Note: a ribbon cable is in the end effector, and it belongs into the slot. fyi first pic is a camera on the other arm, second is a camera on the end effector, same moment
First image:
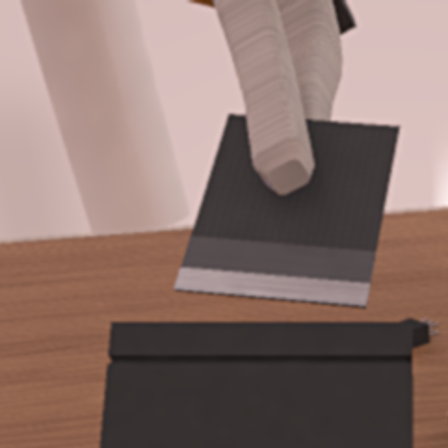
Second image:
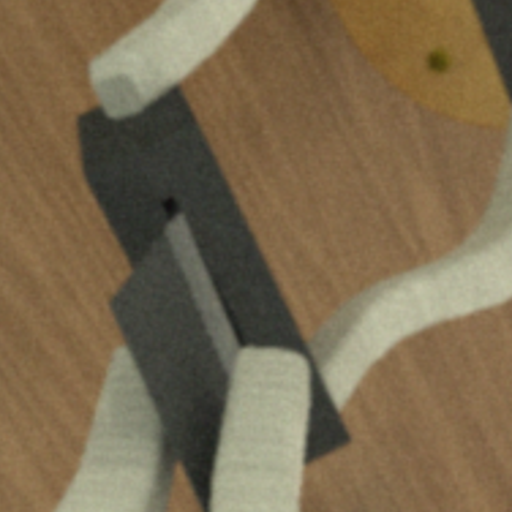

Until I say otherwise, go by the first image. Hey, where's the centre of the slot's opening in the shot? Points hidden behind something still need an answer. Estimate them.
(267, 343)
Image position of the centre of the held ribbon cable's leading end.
(269, 298)
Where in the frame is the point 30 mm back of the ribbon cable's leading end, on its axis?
(306, 148)
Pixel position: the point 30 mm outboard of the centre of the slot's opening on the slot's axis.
(274, 159)
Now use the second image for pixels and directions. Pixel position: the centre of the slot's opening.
(225, 316)
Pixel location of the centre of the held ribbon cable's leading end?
(232, 337)
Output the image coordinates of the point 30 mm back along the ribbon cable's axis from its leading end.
(191, 434)
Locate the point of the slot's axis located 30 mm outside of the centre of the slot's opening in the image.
(263, 419)
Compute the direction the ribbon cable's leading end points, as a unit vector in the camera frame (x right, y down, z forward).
[0.01, -0.33, 0.95]
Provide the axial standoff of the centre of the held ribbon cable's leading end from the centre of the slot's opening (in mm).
7 mm
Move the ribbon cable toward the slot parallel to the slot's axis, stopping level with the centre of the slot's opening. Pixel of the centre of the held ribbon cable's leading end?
(224, 316)
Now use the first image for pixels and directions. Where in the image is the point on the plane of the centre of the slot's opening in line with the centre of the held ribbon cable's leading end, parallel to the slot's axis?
(267, 343)
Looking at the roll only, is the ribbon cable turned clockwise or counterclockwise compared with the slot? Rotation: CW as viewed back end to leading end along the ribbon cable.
Clockwise
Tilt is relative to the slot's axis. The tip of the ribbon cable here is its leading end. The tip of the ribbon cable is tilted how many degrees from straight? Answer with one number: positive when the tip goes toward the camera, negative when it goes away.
+10°
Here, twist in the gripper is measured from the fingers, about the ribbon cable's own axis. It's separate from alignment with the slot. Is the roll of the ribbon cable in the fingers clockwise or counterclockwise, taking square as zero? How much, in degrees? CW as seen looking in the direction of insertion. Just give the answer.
Counterclockwise, 23°
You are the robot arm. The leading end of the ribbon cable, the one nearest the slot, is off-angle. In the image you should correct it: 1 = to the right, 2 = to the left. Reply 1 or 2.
1
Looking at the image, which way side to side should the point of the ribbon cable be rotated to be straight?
Right
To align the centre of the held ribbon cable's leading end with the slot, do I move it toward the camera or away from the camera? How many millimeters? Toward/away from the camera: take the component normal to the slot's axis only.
0 mm
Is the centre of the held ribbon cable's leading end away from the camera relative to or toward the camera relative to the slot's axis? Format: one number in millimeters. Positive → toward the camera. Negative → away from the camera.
0
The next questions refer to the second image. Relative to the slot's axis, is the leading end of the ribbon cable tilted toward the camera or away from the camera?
Away
